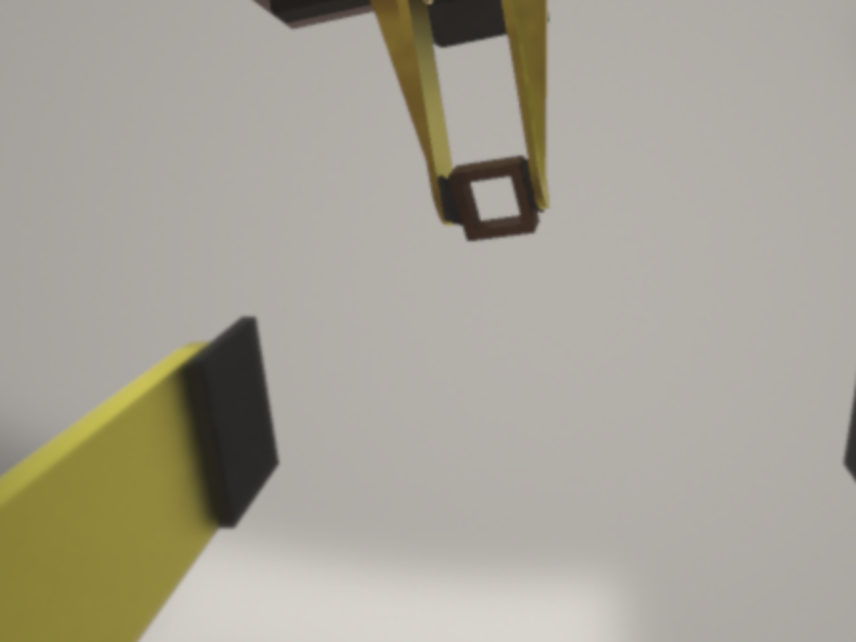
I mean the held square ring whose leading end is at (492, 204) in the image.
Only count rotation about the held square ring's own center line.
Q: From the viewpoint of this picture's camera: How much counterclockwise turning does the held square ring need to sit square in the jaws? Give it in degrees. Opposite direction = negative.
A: 0
